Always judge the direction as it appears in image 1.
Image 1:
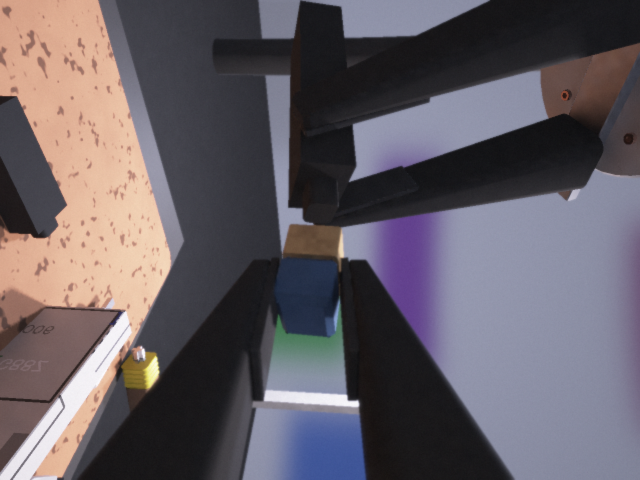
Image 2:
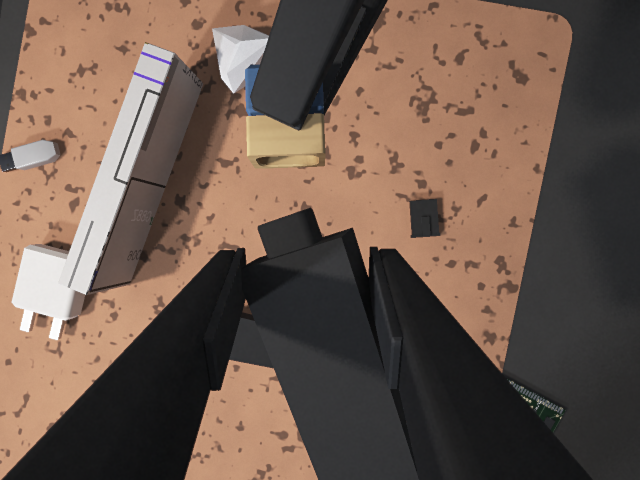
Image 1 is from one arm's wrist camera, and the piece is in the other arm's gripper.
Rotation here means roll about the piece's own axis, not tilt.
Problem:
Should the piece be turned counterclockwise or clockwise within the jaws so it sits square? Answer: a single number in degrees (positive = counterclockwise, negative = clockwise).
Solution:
15
